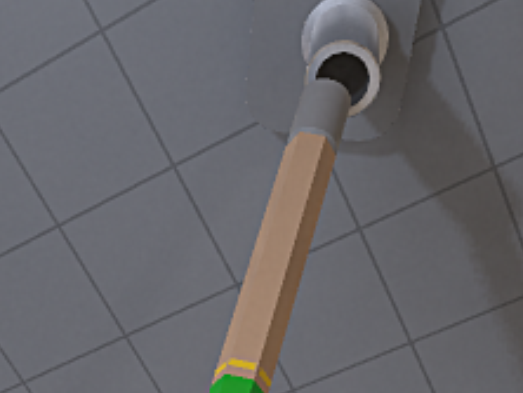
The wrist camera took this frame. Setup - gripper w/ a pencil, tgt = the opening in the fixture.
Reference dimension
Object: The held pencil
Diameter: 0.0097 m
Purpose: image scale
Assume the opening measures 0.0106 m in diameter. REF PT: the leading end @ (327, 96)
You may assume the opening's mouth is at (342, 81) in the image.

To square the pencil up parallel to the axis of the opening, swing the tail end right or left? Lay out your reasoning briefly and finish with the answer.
Leading end at (327, 96)
50 mm back along its center line: (267, 295)
If it were straight, that would be at (318, 189)
The difference has a component of 45.7 px left
At about 5.94 px/mm, that's 45.7 / 5.94 = 7.7 mm
Its tail end leans asin(7.7 / 50) = 9° that way, so its leading end points right
Answer: Right
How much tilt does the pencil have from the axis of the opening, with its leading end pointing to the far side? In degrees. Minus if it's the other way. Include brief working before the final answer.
If it were straight, the pencil would be seen about 16° from end-on
It's seen about 42° from end-on
Its tail end leans 42 - 16 = 26° to the far side, so its leading end points to the near side
Answer: -26
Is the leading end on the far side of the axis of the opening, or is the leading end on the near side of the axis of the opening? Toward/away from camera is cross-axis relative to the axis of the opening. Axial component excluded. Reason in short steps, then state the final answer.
Leading end at (327, 96), opening at (342, 81)
Gap along the axis ≈ 3.6 mm
Pushed straight in, it lands at (327, 90)
Its miss has a component of 10.1 px to the far side
Scale that way ≈ 5.39 px/mm
Offset = 10.1 / 5.39 = 1.9 mm
Answer: Far side
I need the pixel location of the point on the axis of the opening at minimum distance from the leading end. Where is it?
(342, 86)
